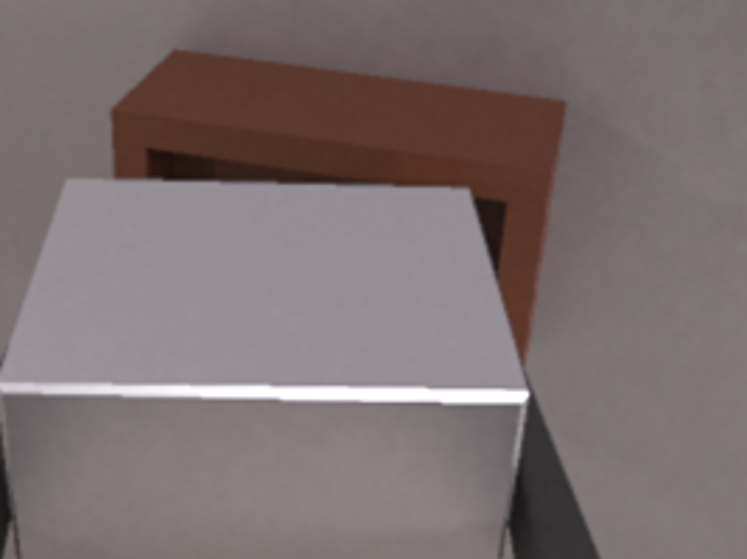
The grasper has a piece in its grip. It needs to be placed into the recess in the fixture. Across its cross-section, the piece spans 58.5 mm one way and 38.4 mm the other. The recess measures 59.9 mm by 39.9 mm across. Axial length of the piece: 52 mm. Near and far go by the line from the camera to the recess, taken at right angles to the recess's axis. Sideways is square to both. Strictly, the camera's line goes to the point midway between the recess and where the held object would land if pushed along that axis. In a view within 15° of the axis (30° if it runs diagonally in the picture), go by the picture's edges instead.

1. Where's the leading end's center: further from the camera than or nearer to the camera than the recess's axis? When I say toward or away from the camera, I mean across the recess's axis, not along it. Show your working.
Leading end at (266, 293), recess at (316, 279)
Gap along the axis ≈ 17.7 mm
Pushed straight in, it lands at (297, 239)
Its miss has a component of 26.1 px nearer to the camera
Scale that way ≈ 5.01 px/mm
Offset = 26.1 / 5.01 = 5.2 mm
Answer: Nearer

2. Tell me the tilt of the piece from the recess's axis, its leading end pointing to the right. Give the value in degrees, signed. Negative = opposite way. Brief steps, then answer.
Leading end at (266, 293)
50 mm back along its center line: (261, 514)
If it were straight, that would be at (146, 502)
The difference has a component of 106.6 px to the right
At about 8.39 px/mm, that's 106.6 / 8.39 = 12.7 mm
Its back end leans asin(12.7 / 50) = 15° that way, so its leading end points to the left
Answer: -15

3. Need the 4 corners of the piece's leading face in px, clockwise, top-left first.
(73, 181), (462, 190), (439, 393), (87, 386)

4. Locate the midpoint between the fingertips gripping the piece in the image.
(265, 364)

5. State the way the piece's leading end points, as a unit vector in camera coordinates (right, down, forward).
[-0.02, -0.51, 0.86]

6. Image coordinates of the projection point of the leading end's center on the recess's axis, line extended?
(287, 335)
